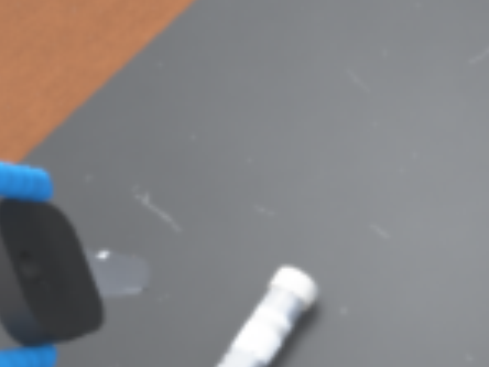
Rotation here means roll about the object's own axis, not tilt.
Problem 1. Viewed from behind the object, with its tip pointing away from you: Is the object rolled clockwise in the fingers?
No
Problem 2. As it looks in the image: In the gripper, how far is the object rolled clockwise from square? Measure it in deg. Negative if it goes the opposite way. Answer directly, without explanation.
-19.4
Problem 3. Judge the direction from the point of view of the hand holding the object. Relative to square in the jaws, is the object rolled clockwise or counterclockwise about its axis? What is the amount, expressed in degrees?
Counterclockwise, 19.4 degrees
